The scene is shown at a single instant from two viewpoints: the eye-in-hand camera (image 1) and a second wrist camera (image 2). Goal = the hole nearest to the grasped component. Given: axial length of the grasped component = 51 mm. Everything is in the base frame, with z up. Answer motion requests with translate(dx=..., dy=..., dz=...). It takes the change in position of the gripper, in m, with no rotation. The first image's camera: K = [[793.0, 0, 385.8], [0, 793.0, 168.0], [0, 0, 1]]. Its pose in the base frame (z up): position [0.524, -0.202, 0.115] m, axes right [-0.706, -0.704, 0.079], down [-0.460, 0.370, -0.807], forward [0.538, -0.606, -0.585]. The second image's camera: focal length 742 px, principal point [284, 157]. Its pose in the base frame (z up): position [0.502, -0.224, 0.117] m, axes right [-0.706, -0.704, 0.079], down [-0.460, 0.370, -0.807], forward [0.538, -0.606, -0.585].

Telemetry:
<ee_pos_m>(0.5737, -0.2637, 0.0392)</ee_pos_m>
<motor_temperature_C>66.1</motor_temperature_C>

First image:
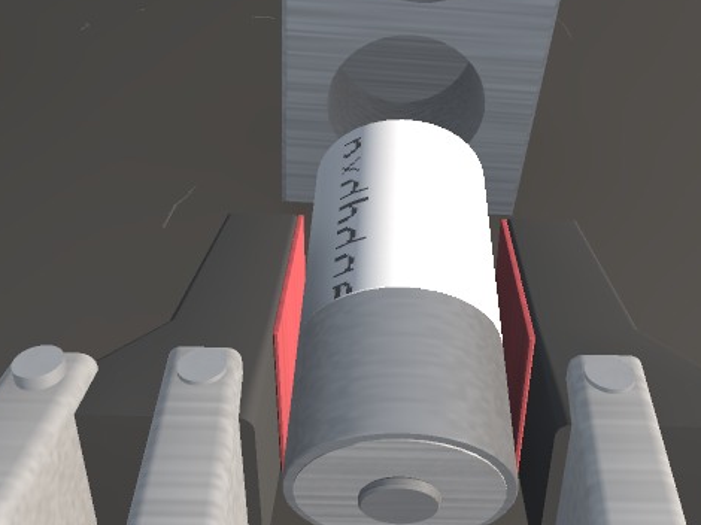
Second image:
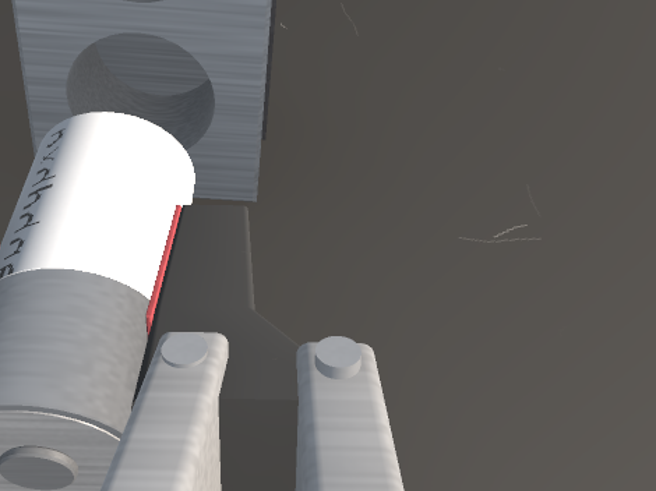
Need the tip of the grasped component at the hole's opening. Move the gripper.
translate(dx=0.0127, dy=-0.0143, dz=0.0024)
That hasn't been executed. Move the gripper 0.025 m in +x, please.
translate(dx=0.0250, dy=0.0000, dz=0.0000)
